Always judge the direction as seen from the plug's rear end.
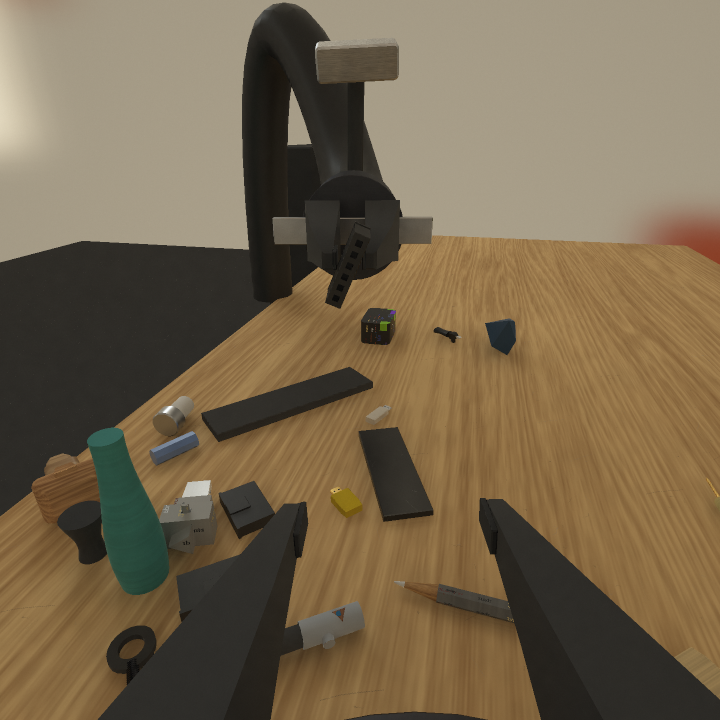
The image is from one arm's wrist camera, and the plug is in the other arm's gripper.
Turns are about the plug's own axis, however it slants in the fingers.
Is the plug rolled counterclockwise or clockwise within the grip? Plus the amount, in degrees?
Counterclockwise, 23°
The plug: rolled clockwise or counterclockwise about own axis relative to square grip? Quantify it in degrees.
Counterclockwise, 23°
